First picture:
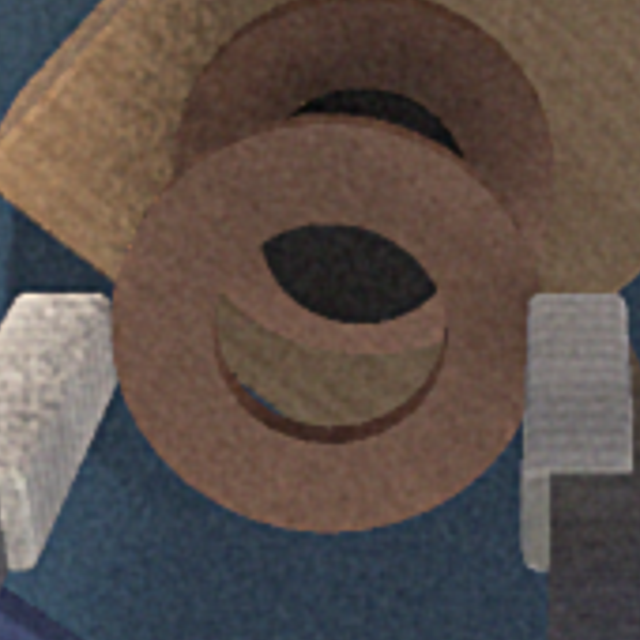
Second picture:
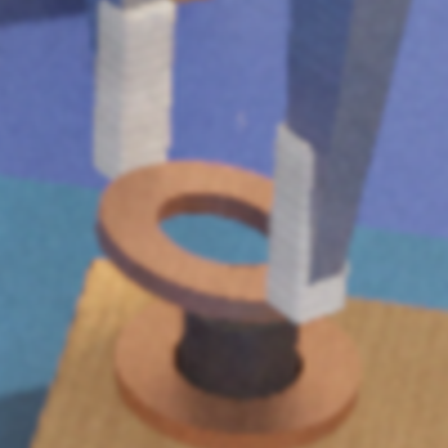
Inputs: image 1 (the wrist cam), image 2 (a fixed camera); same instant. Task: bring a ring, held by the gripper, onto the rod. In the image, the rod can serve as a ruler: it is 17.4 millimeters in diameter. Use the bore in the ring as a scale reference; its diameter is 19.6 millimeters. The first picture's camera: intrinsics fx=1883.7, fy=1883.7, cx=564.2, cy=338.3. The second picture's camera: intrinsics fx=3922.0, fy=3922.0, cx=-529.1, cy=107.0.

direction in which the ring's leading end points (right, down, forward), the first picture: [-0.10, -0.33, 0.94]
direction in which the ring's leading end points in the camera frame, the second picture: [-0.12, 0.84, 0.52]
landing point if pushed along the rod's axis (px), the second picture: (212, 298)
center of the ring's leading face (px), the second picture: (216, 251)
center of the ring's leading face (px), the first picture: (331, 320)
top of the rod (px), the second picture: (242, 297)
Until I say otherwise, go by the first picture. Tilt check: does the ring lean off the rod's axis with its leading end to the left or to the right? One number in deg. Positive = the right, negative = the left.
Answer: -1
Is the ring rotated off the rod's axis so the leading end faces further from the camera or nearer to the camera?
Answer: further
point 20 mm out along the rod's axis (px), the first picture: (347, 343)
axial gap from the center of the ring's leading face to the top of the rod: 8.4 mm
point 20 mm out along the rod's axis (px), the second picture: (252, 186)
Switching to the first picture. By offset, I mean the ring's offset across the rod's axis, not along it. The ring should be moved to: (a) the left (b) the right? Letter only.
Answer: b
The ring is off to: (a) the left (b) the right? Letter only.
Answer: a
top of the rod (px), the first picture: (359, 237)
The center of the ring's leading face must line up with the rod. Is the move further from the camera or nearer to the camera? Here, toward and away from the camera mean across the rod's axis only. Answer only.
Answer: nearer
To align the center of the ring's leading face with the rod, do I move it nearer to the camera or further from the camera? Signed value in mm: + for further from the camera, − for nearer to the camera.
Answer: -4.2
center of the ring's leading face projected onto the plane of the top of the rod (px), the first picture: (337, 277)
